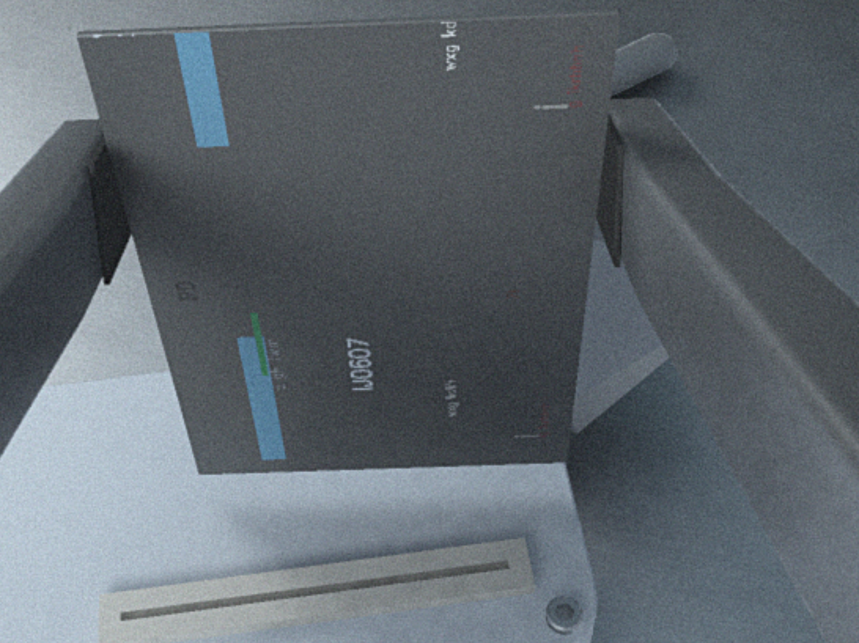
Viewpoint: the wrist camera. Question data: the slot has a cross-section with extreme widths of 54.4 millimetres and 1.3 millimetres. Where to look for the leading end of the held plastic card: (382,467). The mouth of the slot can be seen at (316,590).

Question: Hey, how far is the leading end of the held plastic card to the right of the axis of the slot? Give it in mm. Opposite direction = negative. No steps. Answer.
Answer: 11

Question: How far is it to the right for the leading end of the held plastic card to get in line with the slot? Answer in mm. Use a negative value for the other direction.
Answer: -11

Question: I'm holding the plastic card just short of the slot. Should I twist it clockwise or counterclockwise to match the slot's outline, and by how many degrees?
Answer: Counterclockwise, 6 degrees.

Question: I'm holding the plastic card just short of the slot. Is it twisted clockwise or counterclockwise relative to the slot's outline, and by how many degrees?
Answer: Clockwise, 6 degrees.

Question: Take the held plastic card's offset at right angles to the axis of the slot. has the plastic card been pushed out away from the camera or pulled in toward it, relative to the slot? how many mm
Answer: pushed out away from the camera, 17 mm

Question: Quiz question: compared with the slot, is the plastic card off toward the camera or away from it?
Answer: Away from it
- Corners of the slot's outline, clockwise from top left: (127,611), (500,561), (502,569), (127,620)
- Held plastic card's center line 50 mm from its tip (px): (365,251)
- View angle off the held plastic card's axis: 30°
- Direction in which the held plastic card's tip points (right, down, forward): [0.05, 0.68, 0.73]
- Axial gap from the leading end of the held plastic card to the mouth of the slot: 2 mm
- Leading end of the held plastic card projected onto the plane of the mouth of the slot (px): (382,475)
